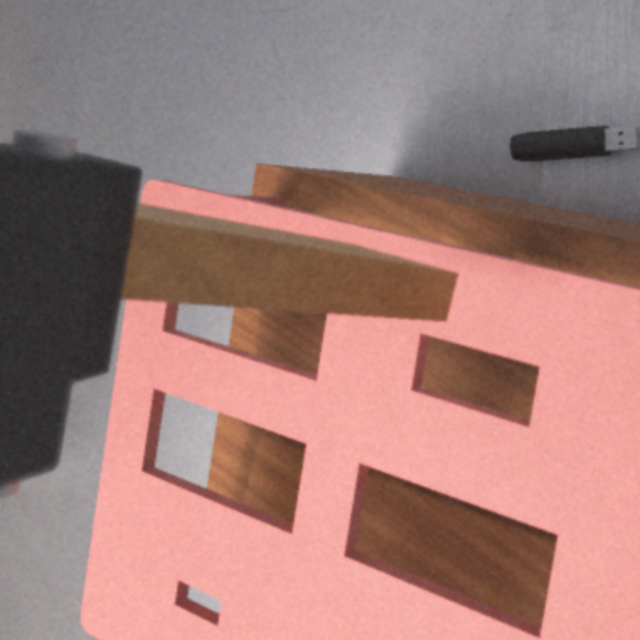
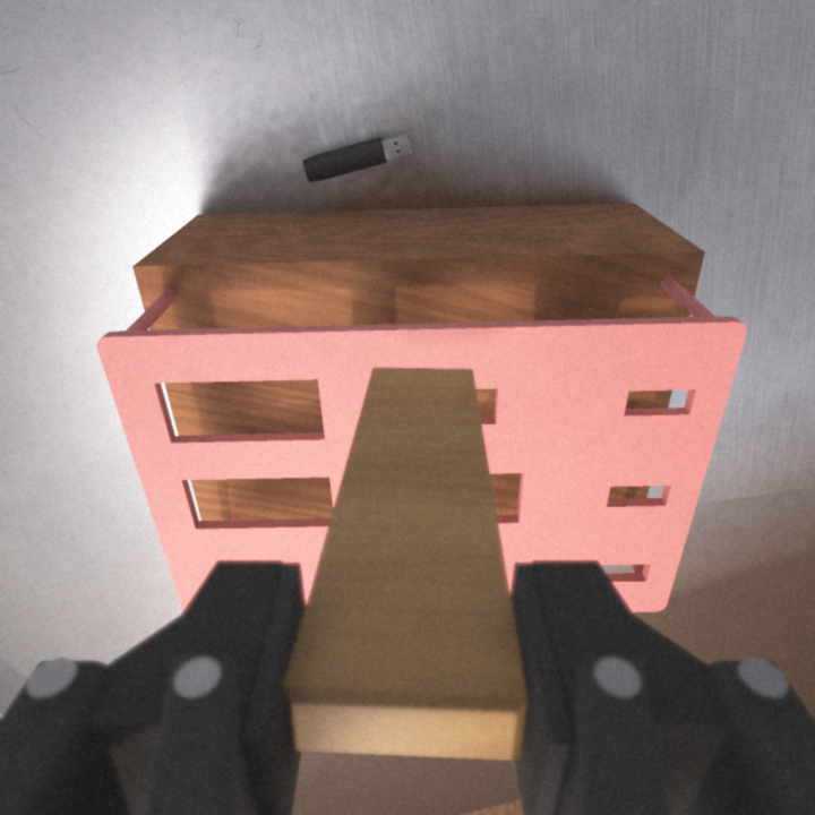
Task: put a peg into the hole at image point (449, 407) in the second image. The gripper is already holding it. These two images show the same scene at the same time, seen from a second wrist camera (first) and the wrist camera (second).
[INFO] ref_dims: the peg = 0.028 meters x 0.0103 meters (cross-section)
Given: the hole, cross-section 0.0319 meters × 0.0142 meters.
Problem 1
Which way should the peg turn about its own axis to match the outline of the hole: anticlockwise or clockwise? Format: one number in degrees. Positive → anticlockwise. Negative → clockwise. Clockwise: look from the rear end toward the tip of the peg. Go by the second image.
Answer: +1
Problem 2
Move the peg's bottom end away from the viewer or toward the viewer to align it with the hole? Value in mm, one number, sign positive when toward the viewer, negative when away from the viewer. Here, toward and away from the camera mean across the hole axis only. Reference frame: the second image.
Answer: -23.1
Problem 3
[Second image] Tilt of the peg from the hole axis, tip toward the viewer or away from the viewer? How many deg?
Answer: away, 8°
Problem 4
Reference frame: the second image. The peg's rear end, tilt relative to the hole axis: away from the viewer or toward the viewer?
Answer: toward
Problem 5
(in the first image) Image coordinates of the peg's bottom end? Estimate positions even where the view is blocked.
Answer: (400, 281)
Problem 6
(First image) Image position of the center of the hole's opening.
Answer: (473, 378)
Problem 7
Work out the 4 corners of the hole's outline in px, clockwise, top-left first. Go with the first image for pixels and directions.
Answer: (420, 333), (540, 366), (529, 427), (410, 390)
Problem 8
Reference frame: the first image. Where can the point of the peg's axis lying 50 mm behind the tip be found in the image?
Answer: (229, 258)
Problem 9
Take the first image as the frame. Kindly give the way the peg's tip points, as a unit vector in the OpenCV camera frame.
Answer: [0.43, 0.15, 0.89]
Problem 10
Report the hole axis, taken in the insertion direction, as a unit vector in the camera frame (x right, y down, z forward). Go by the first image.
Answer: [0.42, 0.02, 0.91]
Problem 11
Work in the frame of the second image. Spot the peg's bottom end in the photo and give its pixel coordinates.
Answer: (422, 383)
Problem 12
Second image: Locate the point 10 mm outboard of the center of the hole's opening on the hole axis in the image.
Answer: (451, 423)
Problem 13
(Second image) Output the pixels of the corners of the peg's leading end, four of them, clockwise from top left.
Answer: (377, 369), (468, 371), (466, 396), (378, 395)
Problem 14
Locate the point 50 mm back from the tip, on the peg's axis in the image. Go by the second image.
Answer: (417, 471)
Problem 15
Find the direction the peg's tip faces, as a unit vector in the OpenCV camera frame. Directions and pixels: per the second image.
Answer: [0.04, -0.41, 0.91]
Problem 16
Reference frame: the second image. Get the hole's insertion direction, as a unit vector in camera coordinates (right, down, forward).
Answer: [0.00, -0.52, 0.85]
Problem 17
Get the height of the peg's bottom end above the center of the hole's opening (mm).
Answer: 23.1 mm
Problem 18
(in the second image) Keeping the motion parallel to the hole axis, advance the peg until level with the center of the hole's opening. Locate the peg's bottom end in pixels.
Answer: (420, 348)
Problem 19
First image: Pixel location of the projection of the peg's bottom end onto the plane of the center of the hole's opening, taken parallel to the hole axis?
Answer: (454, 276)
